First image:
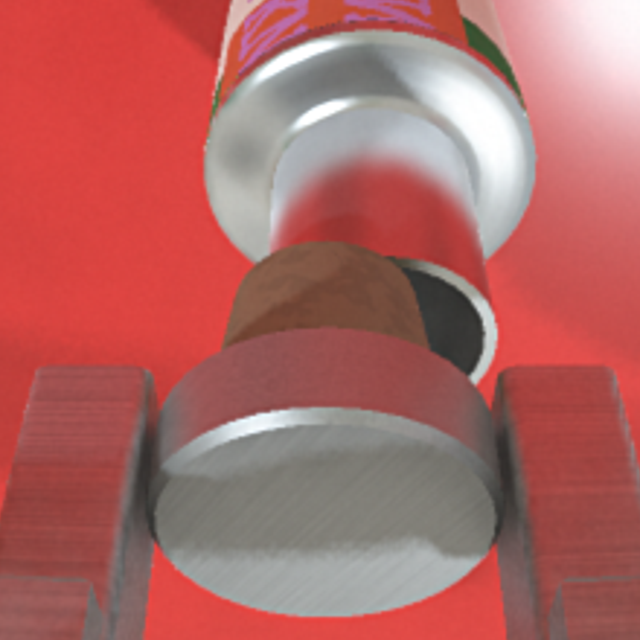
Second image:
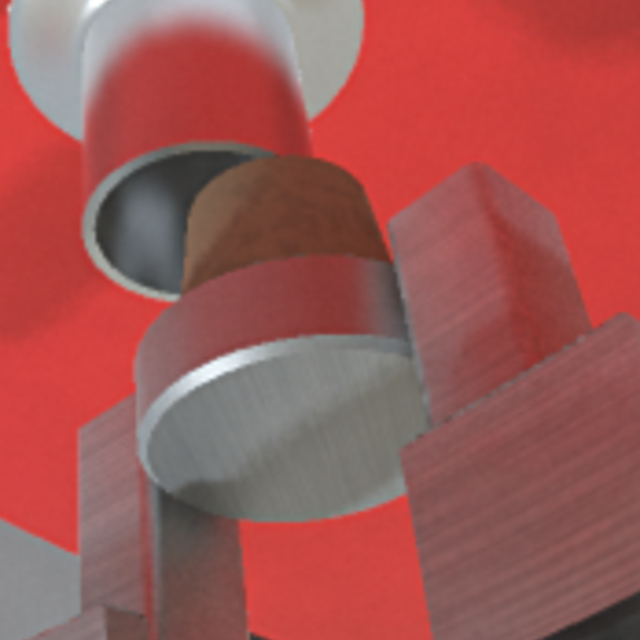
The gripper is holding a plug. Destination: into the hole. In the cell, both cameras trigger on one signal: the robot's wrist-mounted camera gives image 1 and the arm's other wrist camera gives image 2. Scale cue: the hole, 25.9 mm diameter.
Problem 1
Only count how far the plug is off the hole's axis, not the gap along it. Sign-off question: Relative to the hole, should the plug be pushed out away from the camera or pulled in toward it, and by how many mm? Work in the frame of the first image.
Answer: Out away from the camera, 6.1 mm

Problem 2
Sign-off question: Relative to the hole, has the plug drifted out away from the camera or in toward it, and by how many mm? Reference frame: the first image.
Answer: In toward the camera, 6.1 mm

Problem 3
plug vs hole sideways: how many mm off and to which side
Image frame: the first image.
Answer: 6.5 mm, left
